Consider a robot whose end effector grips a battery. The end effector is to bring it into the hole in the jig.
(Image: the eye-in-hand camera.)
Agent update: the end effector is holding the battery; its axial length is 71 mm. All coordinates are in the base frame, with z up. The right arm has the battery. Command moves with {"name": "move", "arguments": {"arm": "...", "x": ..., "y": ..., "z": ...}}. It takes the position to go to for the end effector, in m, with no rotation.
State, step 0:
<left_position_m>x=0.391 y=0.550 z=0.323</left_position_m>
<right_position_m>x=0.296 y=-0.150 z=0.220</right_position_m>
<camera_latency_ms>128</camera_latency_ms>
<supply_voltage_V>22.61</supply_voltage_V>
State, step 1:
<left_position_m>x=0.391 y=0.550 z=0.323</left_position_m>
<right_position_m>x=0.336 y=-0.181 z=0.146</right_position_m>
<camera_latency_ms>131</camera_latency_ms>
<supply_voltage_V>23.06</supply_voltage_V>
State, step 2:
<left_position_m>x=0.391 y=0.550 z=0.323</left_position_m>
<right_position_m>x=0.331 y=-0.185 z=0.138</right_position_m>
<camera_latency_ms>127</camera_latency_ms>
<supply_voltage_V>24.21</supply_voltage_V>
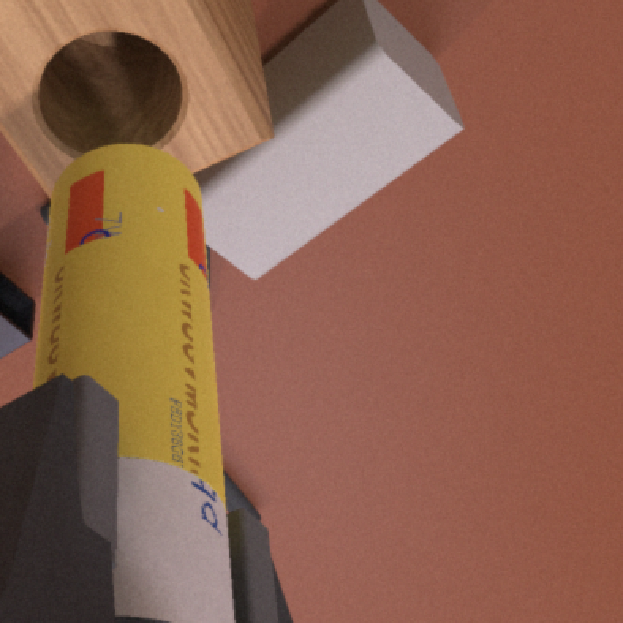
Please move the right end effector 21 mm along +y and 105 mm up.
{"name": "move", "arguments": {"arm": "right", "x": 0.331, "y": -0.164, "z": 0.243}}
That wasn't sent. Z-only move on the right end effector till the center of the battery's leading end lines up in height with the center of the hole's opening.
{"name": "move", "arguments": {"arm": "right", "x": 0.331, "y": -0.185, "z": 0.111}}
